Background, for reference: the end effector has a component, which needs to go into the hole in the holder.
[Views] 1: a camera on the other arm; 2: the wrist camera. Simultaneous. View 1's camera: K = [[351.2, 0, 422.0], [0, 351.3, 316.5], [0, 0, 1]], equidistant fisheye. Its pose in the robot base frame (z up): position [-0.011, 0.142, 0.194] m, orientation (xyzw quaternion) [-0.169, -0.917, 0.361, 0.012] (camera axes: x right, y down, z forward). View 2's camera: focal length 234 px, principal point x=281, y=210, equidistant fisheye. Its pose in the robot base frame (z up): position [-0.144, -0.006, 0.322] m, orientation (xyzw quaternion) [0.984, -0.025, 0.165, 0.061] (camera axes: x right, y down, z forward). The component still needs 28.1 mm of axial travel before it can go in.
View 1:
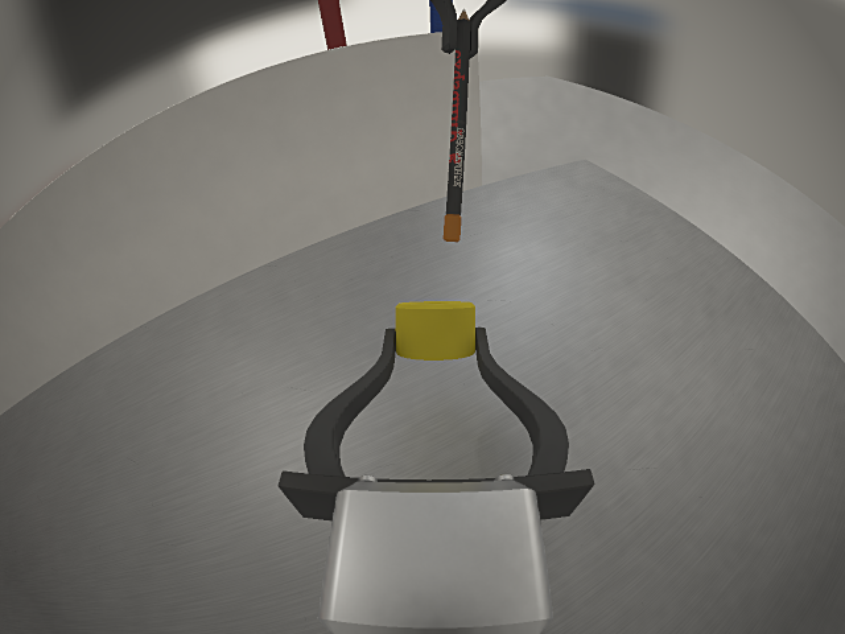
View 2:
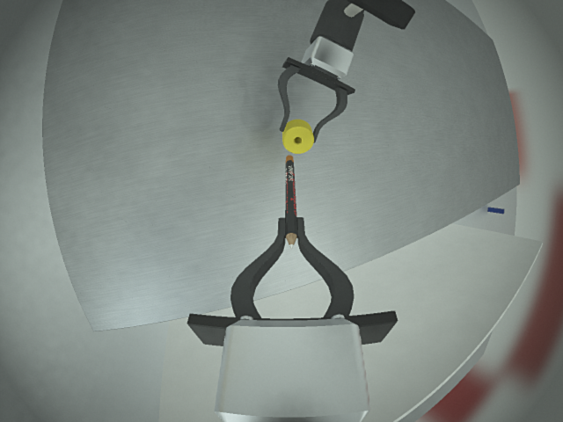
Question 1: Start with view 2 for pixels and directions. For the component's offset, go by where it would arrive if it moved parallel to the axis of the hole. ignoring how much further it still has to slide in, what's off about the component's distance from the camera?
it's too far
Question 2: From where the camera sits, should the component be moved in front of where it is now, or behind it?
in front
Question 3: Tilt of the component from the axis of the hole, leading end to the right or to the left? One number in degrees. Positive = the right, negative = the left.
0
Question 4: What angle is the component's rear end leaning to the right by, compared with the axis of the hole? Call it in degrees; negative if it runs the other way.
0
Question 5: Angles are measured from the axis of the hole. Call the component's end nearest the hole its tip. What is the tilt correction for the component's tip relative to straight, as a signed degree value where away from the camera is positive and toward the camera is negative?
-10°
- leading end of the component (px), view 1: x=451, y=241
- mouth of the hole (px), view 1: x=436, y=302
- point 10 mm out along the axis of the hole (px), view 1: x=436, y=280
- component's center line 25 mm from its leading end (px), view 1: x=454, y=188
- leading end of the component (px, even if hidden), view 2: x=289, y=158
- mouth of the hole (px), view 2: x=298, y=140
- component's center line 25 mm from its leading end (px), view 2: x=289, y=168
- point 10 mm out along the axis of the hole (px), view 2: x=298, y=145
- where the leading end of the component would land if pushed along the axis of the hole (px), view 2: x=288, y=144
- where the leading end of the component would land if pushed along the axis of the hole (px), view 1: x=452, y=301
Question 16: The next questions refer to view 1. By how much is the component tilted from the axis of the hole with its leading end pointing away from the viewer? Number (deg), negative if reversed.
8
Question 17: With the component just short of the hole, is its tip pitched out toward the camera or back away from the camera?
Back away from the camera
